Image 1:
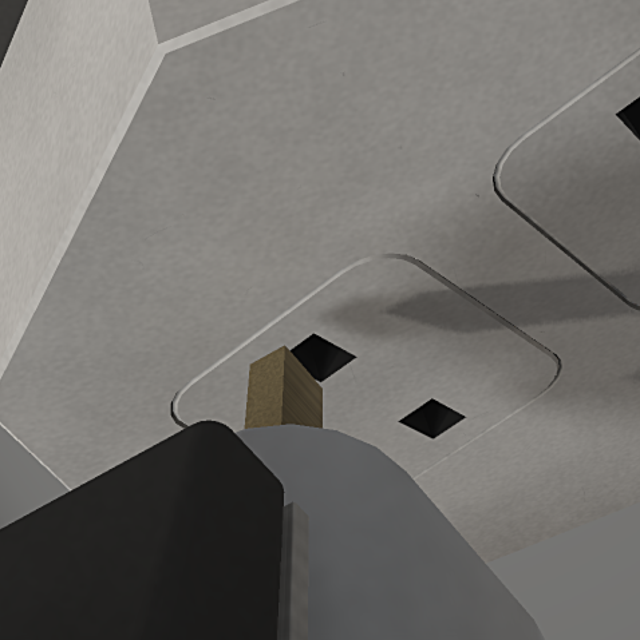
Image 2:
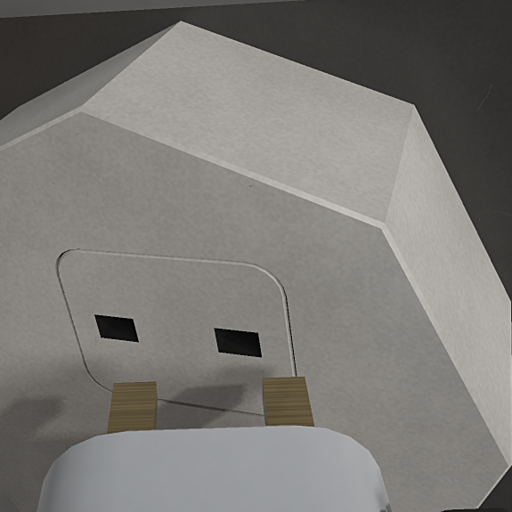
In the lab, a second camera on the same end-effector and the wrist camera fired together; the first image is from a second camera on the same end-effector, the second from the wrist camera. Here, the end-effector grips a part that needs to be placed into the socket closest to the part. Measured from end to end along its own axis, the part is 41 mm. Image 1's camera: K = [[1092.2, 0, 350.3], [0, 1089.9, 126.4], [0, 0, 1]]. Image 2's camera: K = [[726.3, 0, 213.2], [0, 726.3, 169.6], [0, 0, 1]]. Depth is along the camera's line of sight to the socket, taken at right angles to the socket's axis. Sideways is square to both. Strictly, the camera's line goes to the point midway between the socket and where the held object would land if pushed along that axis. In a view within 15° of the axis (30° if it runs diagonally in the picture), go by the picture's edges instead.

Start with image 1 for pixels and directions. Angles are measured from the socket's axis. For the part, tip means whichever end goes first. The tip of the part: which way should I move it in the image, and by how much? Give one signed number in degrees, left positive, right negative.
10°

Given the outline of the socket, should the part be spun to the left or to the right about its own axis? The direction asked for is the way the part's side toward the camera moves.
left

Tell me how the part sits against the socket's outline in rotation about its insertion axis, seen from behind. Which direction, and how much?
Clockwise, 7 degrees

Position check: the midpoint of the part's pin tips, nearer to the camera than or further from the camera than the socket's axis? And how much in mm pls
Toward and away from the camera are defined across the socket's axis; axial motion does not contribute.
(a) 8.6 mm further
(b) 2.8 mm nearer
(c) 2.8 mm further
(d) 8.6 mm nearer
d

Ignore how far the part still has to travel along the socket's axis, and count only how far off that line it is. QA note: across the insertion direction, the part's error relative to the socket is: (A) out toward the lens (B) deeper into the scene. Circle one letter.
A

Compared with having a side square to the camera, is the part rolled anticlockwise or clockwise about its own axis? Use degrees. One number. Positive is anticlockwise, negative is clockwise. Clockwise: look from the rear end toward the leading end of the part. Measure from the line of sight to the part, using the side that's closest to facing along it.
32

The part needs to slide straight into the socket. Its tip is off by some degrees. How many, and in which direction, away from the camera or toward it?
18 degrees, away from the camera.

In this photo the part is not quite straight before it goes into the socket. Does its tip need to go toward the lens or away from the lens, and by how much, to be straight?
Toward the lens, 18°

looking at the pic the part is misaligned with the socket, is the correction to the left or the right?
to the right
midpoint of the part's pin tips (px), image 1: (350, 445)
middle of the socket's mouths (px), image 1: (378, 390)
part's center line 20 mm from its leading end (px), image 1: (356, 616)
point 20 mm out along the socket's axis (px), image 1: (435, 558)
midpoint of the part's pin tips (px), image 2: (209, 387)
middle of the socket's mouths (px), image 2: (175, 335)
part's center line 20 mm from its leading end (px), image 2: (213, 502)
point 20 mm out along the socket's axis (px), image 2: (123, 427)
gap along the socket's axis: 10.2 mm
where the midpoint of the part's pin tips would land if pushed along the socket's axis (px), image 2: (230, 341)
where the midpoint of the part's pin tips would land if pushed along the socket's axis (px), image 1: (325, 362)

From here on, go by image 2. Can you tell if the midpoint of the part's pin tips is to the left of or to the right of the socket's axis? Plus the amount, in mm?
right, 8.5 mm

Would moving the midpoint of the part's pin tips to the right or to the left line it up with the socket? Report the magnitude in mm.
left, 8.5 mm
